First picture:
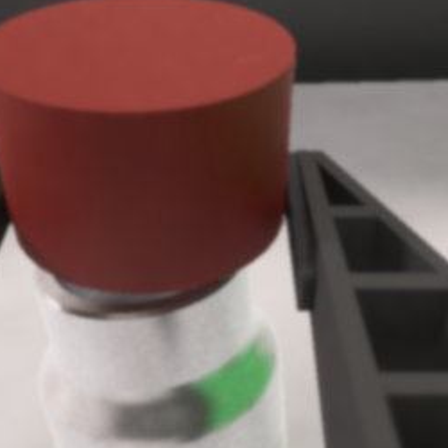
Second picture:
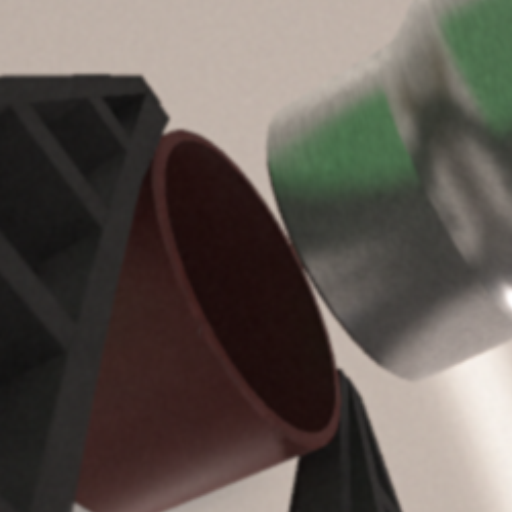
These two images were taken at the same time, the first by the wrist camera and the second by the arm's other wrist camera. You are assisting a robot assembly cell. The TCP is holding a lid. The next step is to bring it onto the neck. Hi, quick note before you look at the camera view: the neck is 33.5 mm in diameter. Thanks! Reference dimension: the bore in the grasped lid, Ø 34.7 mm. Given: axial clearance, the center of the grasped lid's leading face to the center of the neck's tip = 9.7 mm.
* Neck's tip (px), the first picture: (140, 251)
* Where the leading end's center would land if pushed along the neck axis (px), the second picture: (332, 242)

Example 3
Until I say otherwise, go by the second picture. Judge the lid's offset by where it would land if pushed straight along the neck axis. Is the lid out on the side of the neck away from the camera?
No

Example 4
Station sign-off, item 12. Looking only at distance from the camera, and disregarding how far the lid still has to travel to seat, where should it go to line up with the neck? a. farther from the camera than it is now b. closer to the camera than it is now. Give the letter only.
a
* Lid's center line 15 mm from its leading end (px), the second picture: (146, 338)
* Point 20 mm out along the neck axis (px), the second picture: (214, 319)
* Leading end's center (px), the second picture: (258, 282)
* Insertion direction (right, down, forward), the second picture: [0.84, -0.38, -0.39]
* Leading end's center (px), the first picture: (151, 209)
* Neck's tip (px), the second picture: (354, 243)
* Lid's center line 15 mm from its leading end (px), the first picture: (144, 111)

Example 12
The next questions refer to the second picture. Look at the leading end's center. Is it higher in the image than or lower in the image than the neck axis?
Higher

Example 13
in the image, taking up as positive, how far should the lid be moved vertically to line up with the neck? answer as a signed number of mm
-1.2 mm
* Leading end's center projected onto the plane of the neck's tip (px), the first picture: (161, 266)
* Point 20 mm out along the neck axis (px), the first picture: (117, 130)

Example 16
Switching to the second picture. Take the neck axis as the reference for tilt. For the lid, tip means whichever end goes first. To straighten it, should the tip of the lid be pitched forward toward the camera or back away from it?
The tip should be pitched forward toward the camera.

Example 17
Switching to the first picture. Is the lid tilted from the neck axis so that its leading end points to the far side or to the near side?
Far side

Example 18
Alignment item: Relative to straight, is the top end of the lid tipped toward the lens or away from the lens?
The top end is tipped 6.1° toward the lens.
